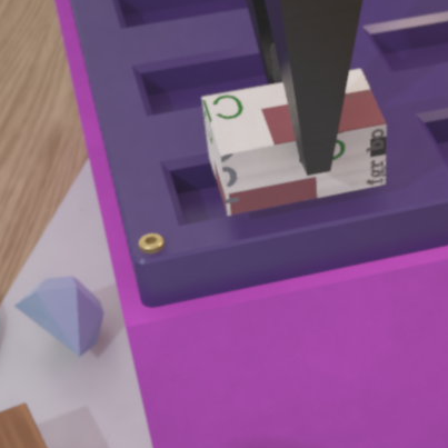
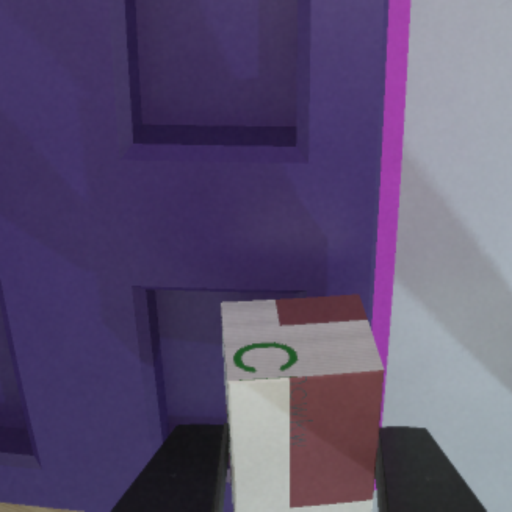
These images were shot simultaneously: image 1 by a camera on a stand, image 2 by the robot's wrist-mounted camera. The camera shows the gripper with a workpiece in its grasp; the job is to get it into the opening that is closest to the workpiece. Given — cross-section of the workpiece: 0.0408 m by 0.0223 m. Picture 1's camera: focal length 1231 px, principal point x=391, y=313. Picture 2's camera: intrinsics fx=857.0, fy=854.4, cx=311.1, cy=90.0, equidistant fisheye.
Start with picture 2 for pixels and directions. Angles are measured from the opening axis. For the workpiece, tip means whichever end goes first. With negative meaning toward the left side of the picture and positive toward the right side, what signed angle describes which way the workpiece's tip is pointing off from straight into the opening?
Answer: -8°
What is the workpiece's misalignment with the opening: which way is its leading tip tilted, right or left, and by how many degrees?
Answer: Left, 8 degrees
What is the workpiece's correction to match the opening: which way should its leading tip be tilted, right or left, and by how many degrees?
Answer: Right, 8 degrees
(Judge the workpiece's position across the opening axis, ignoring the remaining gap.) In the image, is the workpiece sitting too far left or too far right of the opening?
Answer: Right
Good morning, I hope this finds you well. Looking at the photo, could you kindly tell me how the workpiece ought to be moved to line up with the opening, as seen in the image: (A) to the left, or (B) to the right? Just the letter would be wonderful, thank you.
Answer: A
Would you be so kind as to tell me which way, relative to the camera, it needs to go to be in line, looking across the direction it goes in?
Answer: Away from the camera
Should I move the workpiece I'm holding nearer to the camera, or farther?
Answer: I should move it farther.
